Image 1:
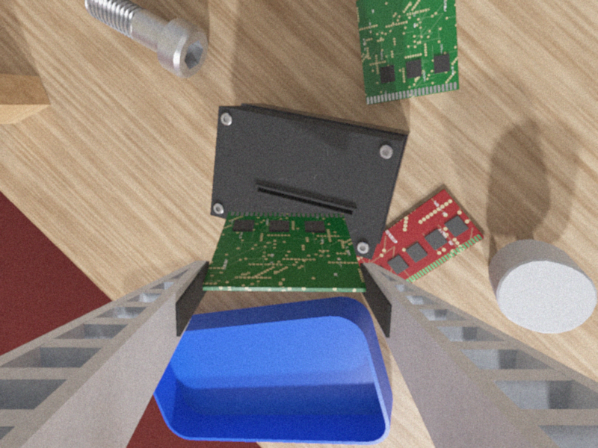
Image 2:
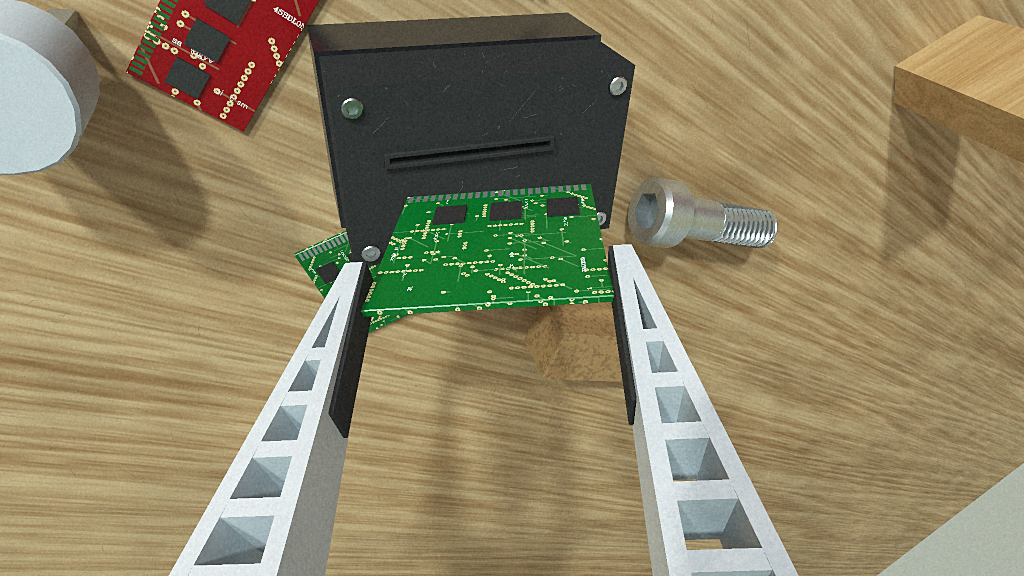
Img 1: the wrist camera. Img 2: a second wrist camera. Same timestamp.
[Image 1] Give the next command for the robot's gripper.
Swing the held circuit board's tail end 19 degrees left and 9 degrees up in the image, pivoting on its leading end. Roll it 7 degrees clockwise, as seen from its tail end. Then slide it straight in.
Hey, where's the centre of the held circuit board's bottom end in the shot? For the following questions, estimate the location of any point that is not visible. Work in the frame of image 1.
[286, 214]
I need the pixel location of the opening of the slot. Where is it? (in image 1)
[303, 200]
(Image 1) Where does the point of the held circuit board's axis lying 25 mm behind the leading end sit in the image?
[285, 242]
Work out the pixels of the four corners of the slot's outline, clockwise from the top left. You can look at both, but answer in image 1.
[257, 187], [352, 210], [351, 214], [257, 190]
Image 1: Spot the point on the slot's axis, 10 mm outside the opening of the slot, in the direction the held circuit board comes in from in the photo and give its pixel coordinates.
[296, 205]
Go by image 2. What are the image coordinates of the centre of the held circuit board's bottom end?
[498, 192]
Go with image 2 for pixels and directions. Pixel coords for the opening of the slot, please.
[473, 152]
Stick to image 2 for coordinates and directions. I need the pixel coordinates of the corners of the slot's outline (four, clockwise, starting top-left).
[390, 158], [550, 141], [549, 147], [391, 165]
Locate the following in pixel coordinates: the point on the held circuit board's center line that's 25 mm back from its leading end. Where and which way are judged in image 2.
[493, 236]
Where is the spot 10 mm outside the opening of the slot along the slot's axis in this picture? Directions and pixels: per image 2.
[482, 167]
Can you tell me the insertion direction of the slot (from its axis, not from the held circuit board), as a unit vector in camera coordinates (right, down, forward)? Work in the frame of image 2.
[-0.32, -0.59, 0.74]
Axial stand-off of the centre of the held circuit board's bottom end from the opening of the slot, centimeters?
2.52 cm
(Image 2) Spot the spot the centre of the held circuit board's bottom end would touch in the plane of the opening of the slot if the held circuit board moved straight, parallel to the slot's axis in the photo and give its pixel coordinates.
[473, 152]
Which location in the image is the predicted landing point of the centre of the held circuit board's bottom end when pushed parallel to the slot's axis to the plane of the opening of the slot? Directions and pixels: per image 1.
[303, 200]
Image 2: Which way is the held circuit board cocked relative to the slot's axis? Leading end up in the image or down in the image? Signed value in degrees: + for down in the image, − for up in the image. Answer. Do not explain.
6
